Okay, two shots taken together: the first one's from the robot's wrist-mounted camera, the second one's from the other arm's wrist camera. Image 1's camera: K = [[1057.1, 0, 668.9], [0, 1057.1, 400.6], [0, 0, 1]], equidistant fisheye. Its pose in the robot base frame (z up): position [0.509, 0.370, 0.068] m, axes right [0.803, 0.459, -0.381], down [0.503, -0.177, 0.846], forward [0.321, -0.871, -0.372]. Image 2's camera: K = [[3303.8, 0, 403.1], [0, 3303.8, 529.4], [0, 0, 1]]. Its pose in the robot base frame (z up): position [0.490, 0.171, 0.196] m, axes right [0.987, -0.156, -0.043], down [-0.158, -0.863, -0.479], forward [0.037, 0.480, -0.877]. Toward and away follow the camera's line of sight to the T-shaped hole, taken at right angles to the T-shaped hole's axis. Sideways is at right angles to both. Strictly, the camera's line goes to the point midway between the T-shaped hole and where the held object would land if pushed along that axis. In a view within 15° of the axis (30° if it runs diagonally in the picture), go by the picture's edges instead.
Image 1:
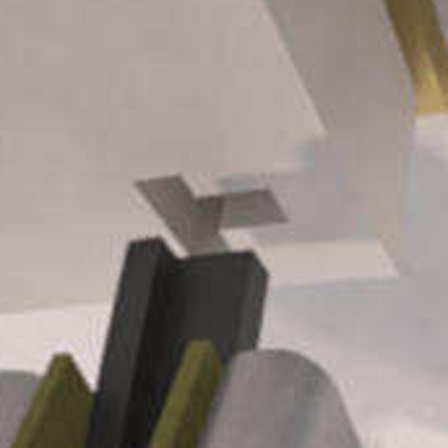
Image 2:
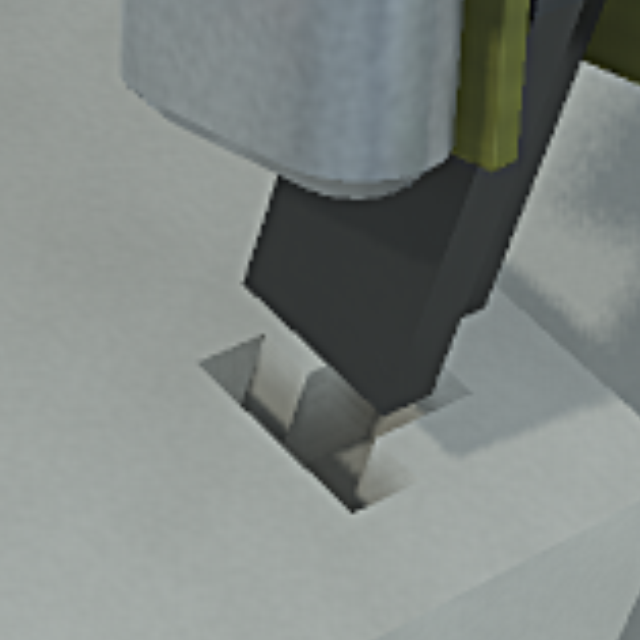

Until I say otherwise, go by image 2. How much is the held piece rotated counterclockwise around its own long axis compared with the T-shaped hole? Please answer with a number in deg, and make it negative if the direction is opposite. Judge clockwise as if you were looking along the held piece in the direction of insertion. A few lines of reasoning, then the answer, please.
Across its tip, its midline runs from [322, 268] to [446, 383]
Matched to the T-shaped hole, that would run from [322, 268] to [446, 383]
So it's rolled about 0°
Answer: 0
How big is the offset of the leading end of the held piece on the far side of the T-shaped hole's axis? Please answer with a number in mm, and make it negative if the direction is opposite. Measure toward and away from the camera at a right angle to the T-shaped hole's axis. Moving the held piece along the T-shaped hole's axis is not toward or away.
0.0
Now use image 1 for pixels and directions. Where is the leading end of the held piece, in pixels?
[208, 262]
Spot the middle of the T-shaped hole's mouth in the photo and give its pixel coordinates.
[219, 212]
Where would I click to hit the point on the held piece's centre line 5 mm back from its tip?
[199, 307]
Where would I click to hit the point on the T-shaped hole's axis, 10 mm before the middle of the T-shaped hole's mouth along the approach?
[201, 300]
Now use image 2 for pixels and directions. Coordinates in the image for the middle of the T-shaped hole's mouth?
[357, 398]
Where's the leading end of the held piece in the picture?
[384, 325]
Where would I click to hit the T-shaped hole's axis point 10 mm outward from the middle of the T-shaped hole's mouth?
[404, 269]
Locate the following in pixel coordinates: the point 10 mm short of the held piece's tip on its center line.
[433, 190]
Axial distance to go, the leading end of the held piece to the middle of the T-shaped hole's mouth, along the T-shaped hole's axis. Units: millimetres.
5.8 mm
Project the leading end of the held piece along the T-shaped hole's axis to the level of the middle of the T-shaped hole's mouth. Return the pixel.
[357, 398]
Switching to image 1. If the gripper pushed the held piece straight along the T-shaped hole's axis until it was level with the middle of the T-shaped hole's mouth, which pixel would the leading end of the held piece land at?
[218, 213]
